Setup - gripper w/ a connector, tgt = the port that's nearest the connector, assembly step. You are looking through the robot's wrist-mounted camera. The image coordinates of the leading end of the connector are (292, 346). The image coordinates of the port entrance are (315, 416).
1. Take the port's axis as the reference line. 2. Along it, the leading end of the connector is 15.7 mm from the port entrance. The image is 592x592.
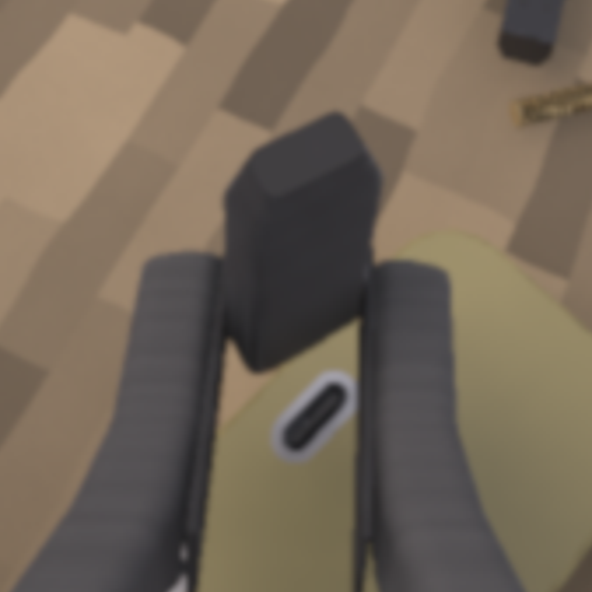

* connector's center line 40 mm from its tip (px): (306, 162)
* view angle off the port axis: 17.5 degrees
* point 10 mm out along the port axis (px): (319, 385)
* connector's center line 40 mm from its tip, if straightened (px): (306, 162)
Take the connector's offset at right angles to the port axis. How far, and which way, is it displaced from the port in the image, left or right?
3.1 mm left
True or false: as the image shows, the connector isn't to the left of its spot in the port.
False
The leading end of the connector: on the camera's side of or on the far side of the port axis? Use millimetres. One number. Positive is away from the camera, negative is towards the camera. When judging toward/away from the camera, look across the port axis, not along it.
1.7
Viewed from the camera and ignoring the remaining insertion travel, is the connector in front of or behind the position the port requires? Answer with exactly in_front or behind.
behind
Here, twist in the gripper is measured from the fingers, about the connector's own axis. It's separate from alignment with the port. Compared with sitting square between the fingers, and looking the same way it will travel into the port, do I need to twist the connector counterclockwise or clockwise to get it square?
clockwise
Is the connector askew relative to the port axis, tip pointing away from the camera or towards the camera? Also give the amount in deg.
0.0 degrees
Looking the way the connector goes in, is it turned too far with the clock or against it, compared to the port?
With it
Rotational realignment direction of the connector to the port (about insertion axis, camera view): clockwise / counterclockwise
counterclockwise
